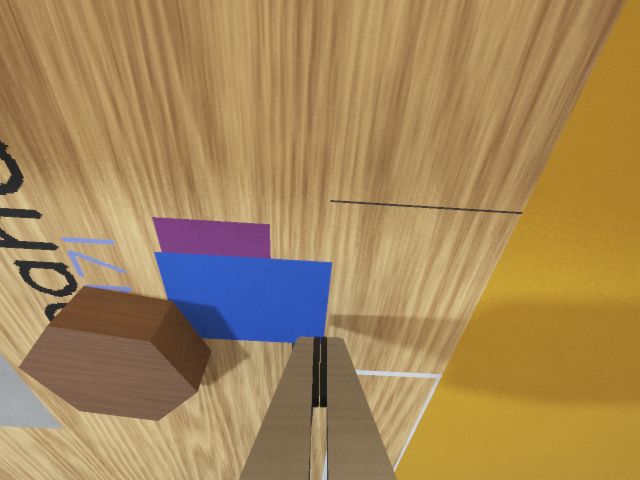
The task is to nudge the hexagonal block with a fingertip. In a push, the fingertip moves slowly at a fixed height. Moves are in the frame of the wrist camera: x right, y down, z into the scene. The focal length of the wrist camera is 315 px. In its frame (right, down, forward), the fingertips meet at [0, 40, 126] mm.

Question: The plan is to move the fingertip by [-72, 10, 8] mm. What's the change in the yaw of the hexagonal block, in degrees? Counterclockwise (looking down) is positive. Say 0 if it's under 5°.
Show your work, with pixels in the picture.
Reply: The push goes from [320, 341] to [151, 359].
In the picture, it goes mostly left.
The center of mass is at [123, 358]. Projected to the push's height, it's at [120, 364].
The push's line passes through the center of mass.
Pushing left, through the center of mass, slides it with almost no turn.
Answer: 0
